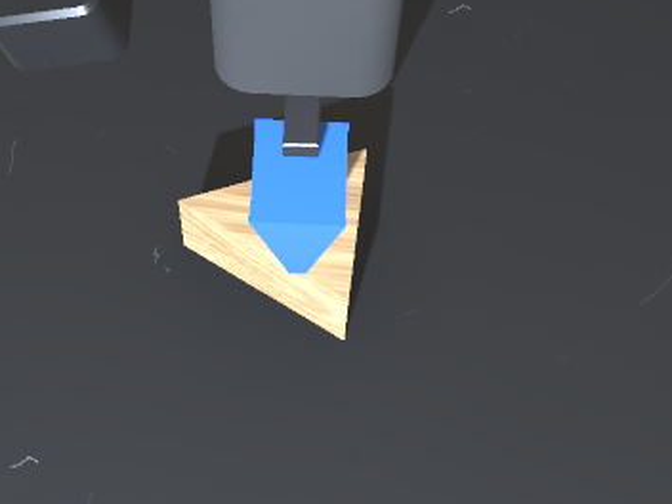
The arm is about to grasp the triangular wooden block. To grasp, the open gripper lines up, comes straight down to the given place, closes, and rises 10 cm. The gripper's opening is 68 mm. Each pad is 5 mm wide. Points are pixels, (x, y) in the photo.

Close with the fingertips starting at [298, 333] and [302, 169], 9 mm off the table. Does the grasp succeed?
Yes
